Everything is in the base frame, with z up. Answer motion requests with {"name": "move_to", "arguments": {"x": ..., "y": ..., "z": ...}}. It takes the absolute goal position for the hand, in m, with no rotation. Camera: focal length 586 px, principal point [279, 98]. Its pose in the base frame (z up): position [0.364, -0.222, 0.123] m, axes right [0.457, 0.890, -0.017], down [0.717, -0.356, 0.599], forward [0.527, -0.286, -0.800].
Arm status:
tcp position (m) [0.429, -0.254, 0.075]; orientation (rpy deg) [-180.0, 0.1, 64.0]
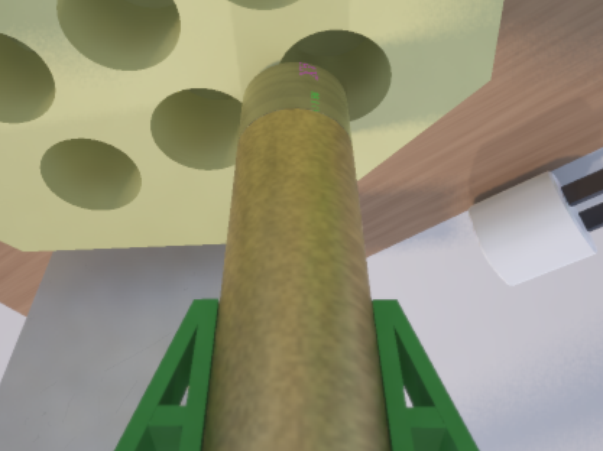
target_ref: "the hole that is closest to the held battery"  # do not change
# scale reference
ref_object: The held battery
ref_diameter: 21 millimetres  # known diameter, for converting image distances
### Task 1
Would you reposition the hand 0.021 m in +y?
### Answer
{"name": "move_to", "arguments": {"x": 0.429, "y": -0.233, "z": 0.075}}
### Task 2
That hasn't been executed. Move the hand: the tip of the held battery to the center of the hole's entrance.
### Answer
{"name": "move_to", "arguments": {"x": 0.428, "y": -0.245, "z": 0.074}}
